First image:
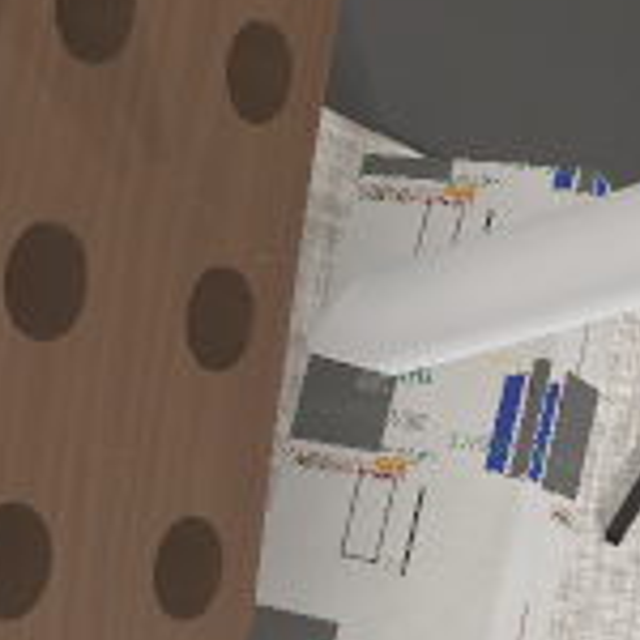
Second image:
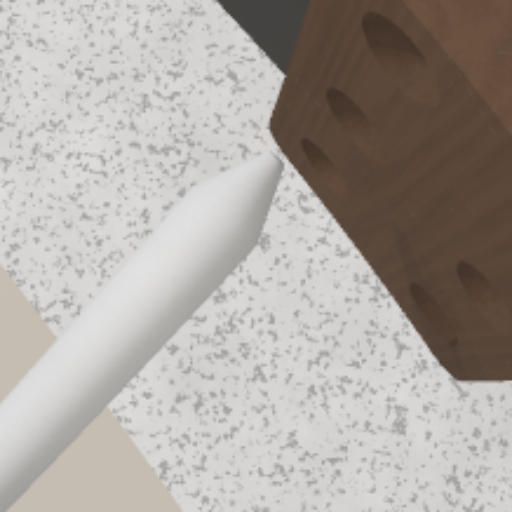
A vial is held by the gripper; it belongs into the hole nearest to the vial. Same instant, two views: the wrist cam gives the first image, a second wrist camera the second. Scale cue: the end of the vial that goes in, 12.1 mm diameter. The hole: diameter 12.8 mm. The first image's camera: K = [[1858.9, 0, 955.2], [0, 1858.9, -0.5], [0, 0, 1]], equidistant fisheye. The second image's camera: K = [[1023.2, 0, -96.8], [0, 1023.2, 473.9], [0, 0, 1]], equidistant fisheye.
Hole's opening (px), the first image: (220, 318)
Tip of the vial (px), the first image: (316, 341)
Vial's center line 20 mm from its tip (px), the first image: (444, 304)
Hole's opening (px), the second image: (356, 125)
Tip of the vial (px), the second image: (276, 157)
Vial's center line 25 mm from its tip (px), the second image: (160, 286)
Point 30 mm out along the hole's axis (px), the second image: (190, 251)
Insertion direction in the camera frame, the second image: [0.77, -0.59, -0.26]
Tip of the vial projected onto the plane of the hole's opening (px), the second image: (343, 106)
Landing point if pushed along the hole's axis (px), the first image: (234, 329)

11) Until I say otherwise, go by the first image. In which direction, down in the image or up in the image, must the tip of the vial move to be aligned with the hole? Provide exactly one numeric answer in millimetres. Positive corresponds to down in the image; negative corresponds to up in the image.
-1

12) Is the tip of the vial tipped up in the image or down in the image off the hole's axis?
Down

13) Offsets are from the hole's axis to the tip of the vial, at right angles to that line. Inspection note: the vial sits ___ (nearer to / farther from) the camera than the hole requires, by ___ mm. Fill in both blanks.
Farther from, 3 mm

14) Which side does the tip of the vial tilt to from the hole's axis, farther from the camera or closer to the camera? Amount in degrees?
9° farther

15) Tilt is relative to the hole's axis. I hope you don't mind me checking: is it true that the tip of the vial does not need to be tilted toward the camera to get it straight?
No

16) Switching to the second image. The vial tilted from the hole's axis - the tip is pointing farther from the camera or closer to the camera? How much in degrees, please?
16° closer

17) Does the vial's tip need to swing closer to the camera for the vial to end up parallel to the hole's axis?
No
